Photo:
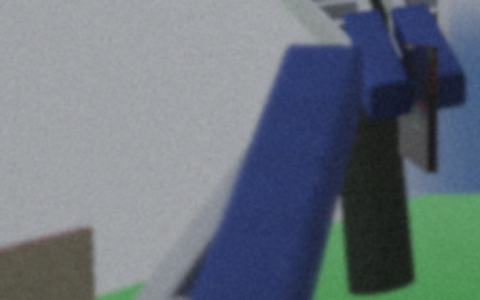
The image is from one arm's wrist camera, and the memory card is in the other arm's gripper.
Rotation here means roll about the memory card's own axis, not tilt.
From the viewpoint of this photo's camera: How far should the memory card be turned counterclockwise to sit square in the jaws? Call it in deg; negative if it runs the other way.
+6
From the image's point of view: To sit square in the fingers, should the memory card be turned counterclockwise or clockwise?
Counterclockwise
